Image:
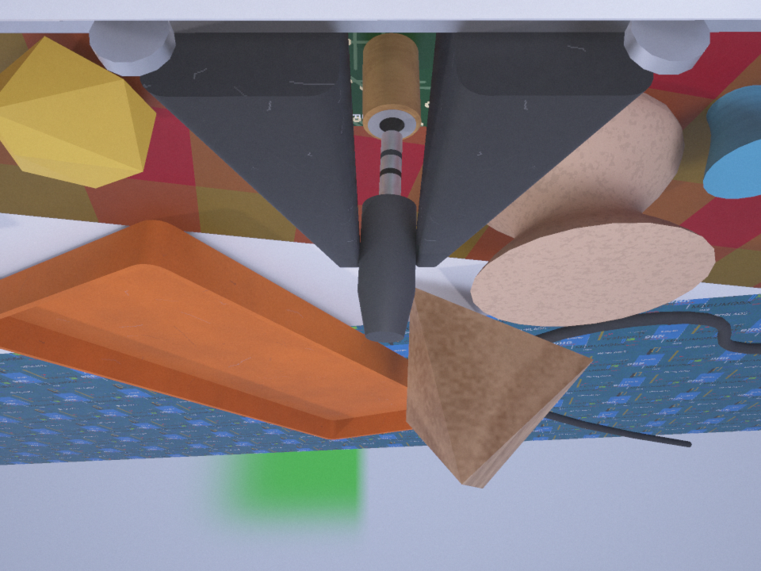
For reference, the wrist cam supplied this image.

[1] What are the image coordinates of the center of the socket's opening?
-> x=392, y=125

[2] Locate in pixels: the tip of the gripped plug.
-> x=392, y=134

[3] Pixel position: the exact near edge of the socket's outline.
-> x=391, y=117

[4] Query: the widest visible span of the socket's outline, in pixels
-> 26

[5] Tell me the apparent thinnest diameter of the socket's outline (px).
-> 16

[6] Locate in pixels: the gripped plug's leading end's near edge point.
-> x=392, y=129

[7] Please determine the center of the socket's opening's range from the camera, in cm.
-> 10.0 cm

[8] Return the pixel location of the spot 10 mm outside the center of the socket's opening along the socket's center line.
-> x=392, y=176

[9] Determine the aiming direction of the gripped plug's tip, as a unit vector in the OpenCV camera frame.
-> [0.04, -0.93, 0.36]

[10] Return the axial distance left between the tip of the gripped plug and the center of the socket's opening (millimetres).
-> 1.3

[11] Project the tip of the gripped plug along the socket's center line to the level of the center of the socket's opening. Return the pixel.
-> x=392, y=127
